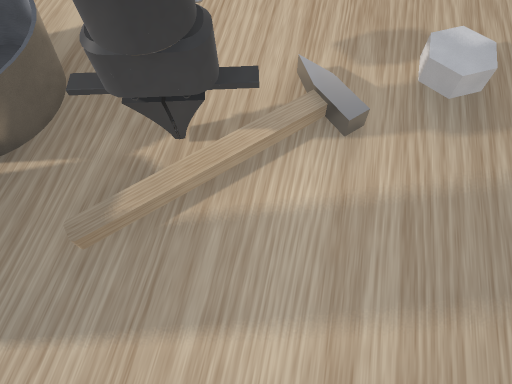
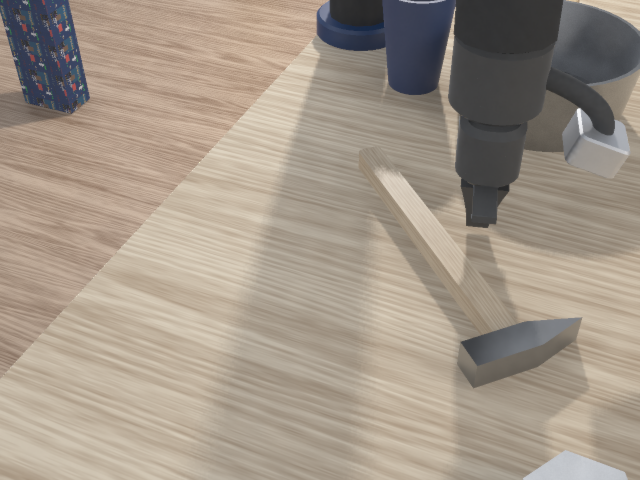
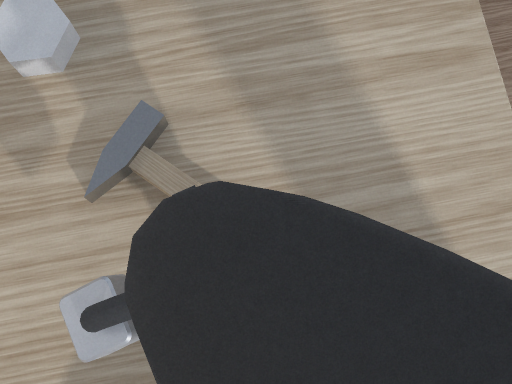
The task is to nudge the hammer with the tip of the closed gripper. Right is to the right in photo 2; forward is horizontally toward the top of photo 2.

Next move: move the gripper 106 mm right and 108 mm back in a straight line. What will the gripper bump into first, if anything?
Nothing
